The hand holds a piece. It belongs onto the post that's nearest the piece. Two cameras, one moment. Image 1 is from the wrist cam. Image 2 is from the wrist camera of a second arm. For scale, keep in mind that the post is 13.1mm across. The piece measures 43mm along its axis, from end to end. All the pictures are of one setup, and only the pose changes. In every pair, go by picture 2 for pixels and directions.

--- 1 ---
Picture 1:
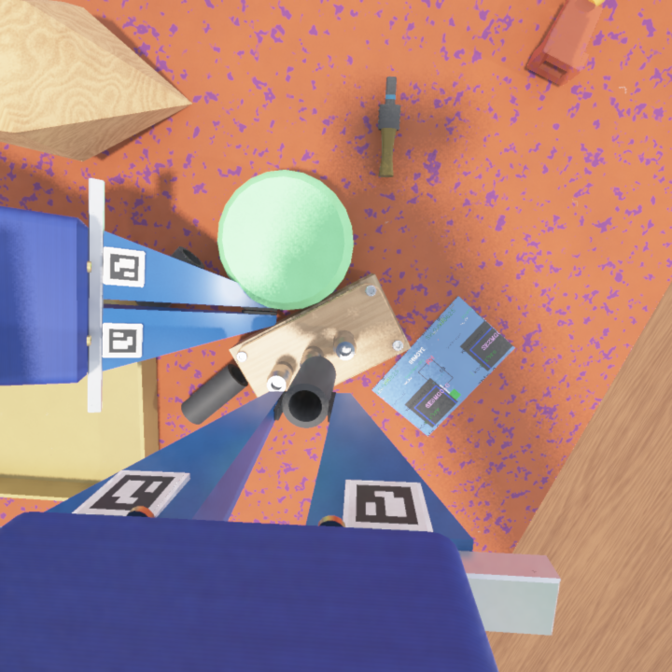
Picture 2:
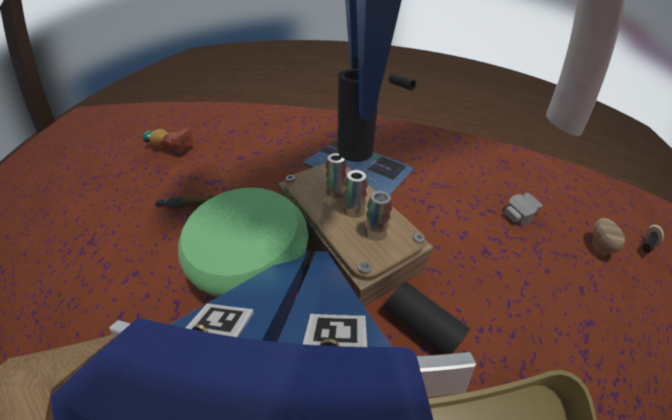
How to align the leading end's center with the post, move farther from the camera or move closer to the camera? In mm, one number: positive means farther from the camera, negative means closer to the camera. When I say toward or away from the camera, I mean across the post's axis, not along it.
-4.3
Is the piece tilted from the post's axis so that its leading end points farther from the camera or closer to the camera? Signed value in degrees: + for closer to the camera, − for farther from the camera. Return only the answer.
-4
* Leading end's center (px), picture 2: x=355, y=151
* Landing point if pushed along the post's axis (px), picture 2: x=354, y=171
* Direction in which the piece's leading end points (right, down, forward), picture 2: [0.00, 0.68, 0.73]

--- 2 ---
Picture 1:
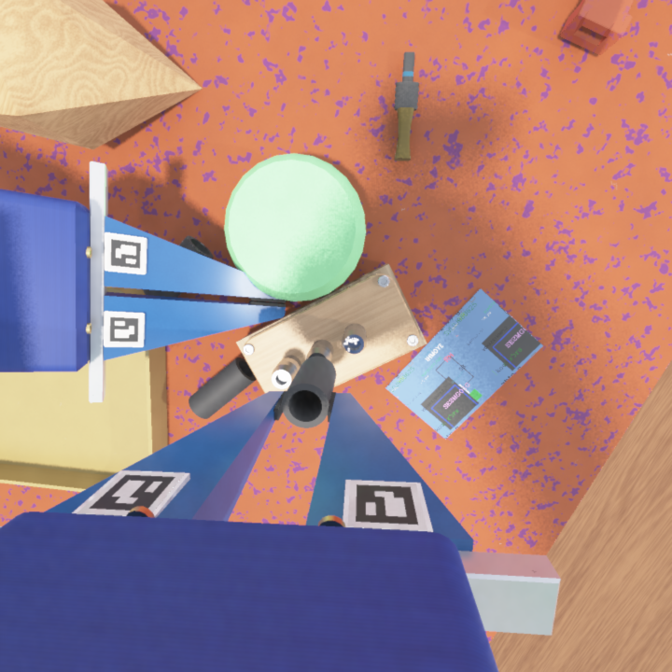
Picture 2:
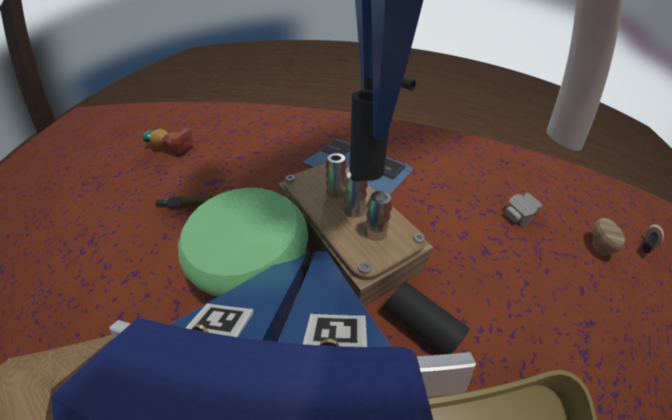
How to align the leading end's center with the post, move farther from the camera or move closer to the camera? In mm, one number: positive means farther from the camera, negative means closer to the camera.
-1.6
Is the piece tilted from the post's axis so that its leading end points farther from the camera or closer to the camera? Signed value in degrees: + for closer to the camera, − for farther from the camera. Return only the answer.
0
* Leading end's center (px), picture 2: x=366, y=171
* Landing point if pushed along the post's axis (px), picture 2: x=366, y=174
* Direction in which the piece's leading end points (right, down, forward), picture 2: [0.00, 0.73, 0.68]

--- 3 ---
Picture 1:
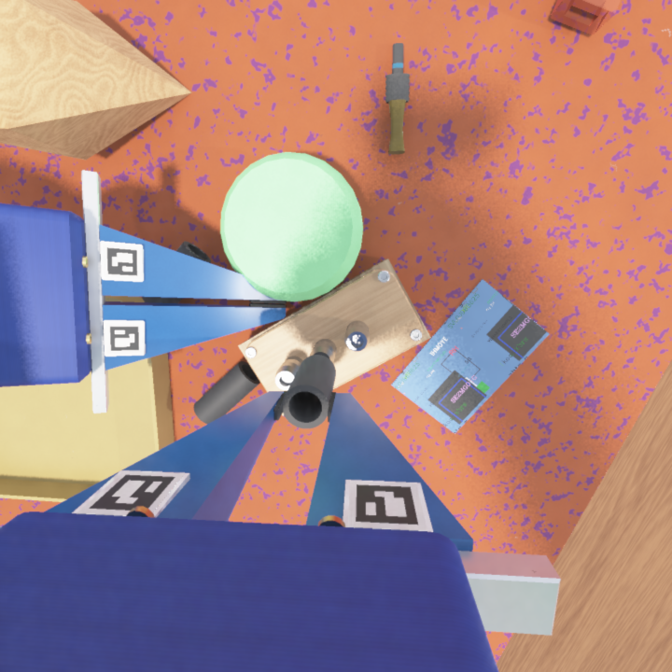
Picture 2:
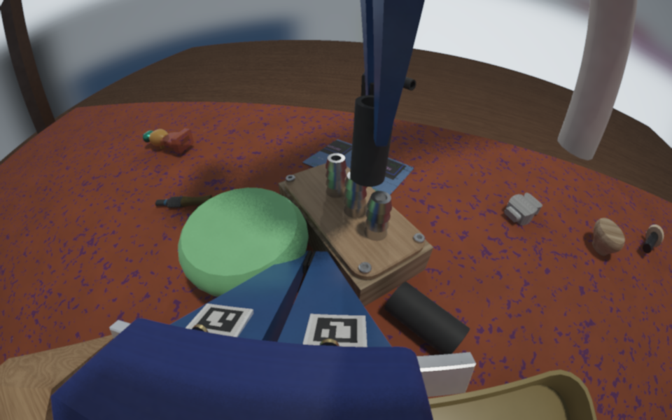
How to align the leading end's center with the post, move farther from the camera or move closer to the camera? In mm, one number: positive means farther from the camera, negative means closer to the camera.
0.7
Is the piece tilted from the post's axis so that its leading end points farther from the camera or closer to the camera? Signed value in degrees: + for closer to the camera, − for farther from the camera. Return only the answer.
0
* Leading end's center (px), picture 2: x=367, y=176
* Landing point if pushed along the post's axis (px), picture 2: x=367, y=177
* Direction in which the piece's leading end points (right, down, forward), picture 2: [-0.03, 0.74, 0.68]

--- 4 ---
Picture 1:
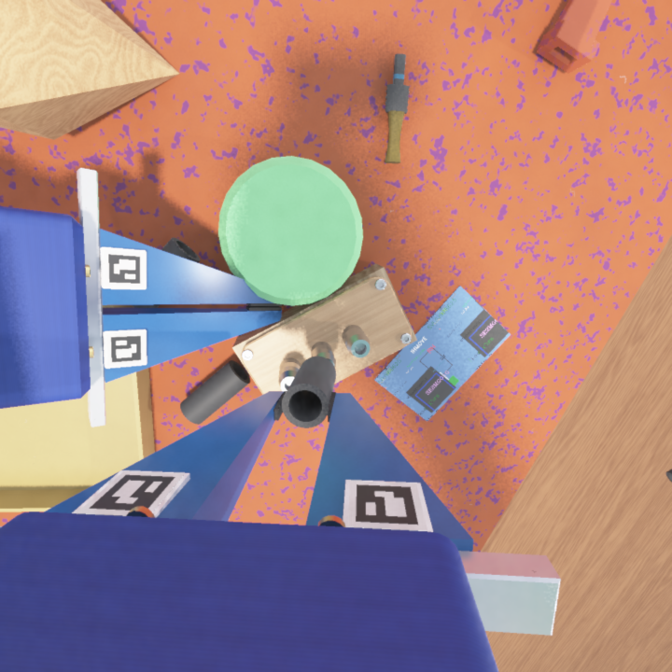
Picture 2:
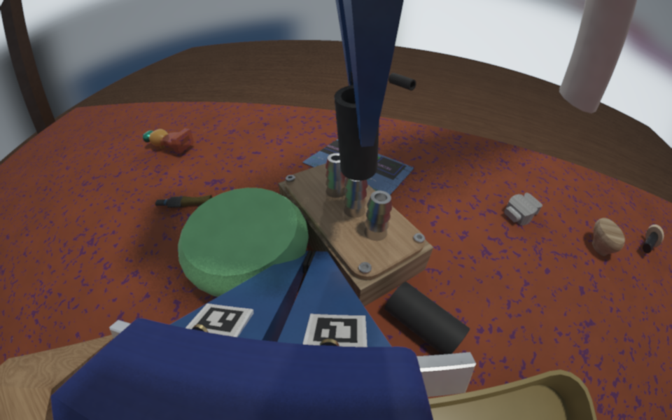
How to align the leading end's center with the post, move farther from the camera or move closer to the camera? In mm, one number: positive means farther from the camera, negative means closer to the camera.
4.5
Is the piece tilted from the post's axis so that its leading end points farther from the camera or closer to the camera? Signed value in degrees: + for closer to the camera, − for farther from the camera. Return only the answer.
-11
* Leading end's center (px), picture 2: x=358, y=167
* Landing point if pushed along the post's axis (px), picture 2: x=358, y=180
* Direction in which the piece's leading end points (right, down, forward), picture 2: [0.08, 0.59, 0.80]
